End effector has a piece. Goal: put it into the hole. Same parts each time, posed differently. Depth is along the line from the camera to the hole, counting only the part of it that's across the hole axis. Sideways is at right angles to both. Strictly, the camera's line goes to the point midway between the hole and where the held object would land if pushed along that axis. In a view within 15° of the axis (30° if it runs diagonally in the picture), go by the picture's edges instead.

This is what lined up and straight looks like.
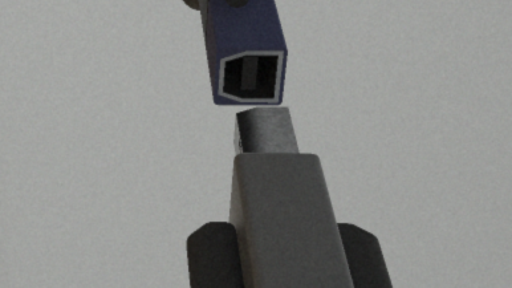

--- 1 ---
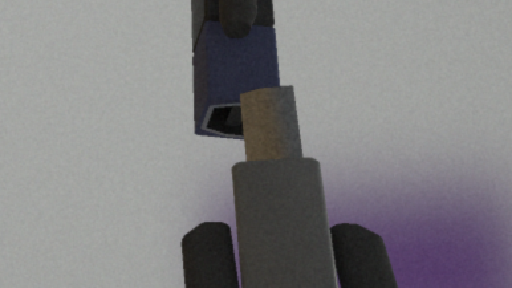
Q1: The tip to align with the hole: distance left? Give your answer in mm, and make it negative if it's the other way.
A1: 4.5

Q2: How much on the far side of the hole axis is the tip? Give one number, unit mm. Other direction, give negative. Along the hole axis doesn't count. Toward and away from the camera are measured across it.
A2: -6.0

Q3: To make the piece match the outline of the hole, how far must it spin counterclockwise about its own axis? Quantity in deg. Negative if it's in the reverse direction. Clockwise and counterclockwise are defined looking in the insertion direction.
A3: -17

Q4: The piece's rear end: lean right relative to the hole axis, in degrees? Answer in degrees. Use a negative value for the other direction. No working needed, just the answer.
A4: 2

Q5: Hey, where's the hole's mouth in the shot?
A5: (237, 120)

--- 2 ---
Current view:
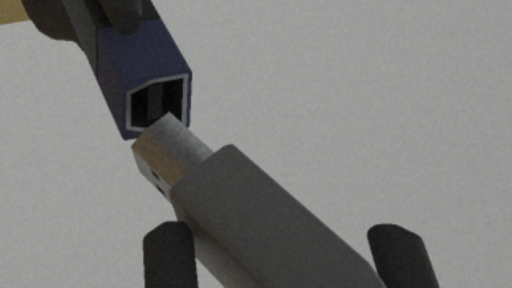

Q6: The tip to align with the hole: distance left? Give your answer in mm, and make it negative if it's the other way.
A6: -2.8

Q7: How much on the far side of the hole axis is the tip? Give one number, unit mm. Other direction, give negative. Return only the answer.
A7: 1.0

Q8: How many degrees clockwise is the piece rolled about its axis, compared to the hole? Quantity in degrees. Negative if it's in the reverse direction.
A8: -16

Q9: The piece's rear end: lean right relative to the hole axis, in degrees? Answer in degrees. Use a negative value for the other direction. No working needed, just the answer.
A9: 17

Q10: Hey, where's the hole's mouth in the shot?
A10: (156, 105)

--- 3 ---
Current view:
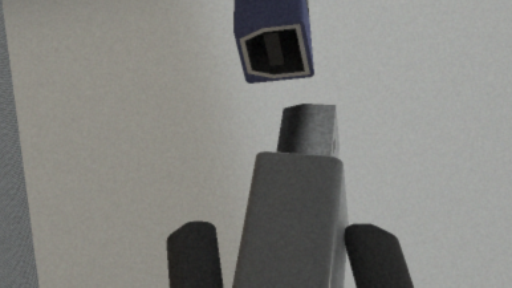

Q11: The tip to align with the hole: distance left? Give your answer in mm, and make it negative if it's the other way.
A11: 4.8

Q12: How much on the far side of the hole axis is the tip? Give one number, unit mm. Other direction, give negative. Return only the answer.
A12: 1.3

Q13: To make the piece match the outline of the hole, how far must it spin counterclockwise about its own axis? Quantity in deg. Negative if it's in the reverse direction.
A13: 4

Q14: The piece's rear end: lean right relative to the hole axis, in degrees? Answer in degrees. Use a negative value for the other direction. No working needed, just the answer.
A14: -8

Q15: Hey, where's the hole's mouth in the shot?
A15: (274, 52)

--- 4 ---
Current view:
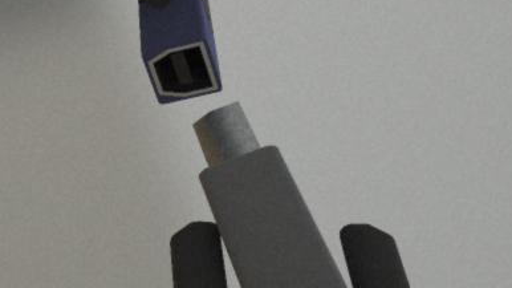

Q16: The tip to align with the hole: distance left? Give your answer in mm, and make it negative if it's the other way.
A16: 4.6

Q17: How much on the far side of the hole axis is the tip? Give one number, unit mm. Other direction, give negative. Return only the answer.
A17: -2.1

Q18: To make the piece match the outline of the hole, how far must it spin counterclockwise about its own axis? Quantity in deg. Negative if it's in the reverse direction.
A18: -1

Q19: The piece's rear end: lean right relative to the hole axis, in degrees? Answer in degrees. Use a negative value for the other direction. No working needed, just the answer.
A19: 11

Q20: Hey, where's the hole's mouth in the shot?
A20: (182, 71)

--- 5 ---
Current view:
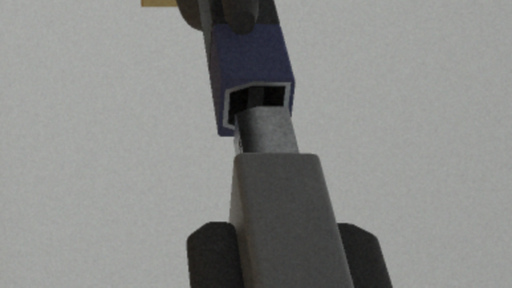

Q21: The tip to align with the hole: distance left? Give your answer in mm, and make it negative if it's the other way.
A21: 0.1

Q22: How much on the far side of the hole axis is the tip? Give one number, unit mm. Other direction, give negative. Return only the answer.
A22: -0.1

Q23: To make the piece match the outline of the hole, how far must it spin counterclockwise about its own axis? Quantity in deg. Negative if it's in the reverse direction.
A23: 0

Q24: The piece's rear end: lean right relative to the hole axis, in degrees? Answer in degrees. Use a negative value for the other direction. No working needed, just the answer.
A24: 0

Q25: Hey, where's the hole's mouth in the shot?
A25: (255, 108)

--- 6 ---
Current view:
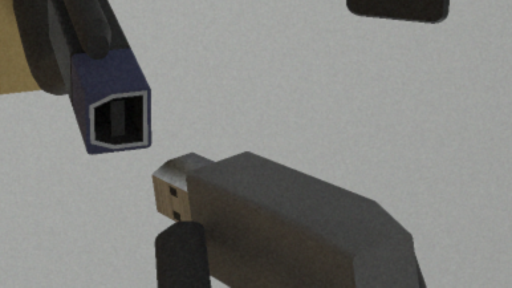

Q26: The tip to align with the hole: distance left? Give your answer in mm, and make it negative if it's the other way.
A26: 4.0

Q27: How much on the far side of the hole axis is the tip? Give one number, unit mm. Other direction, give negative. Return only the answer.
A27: 2.8

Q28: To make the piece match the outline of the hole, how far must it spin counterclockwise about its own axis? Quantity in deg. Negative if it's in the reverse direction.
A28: -2

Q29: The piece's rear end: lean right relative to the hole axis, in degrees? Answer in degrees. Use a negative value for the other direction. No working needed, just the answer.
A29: 23

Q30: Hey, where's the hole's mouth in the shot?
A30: (118, 121)
